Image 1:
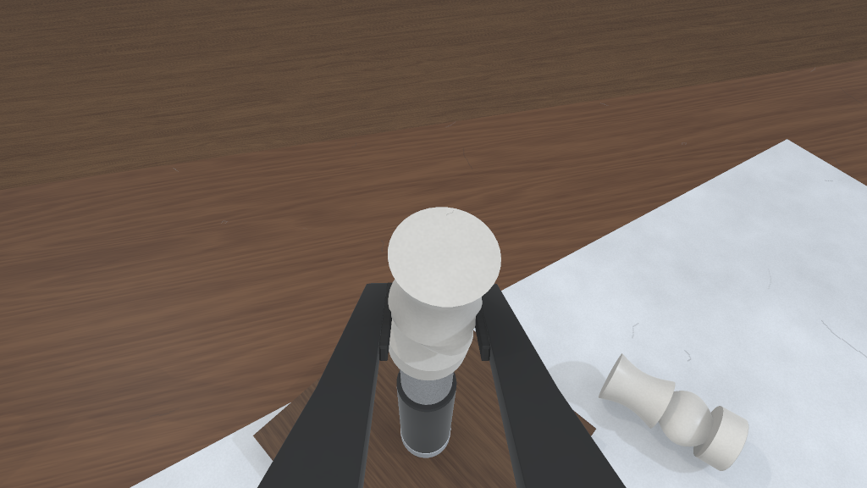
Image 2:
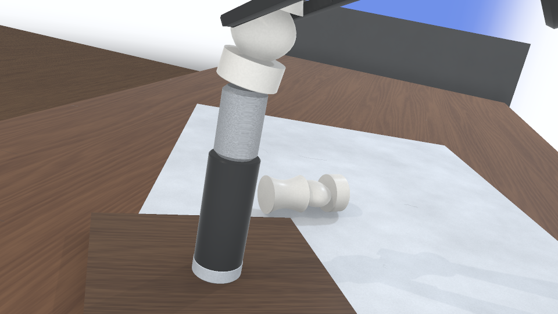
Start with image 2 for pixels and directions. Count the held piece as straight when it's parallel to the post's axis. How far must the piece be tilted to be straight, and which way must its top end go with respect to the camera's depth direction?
2.0 degrees, top end away from the camera

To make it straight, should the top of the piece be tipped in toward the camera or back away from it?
It should be tipped 2.0 degrees back away from the camera.

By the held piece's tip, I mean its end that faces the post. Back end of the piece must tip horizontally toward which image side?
Left

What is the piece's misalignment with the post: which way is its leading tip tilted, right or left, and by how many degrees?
Left, 9.3 degrees
